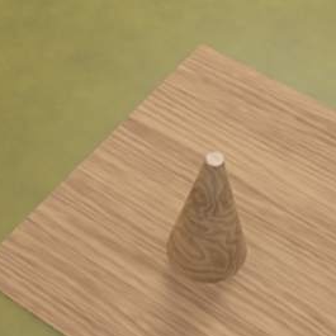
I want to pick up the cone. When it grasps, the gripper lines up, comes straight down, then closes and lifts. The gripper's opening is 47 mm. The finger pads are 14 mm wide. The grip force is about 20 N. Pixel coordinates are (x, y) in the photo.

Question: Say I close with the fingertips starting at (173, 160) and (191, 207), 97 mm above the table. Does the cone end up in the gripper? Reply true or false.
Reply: false
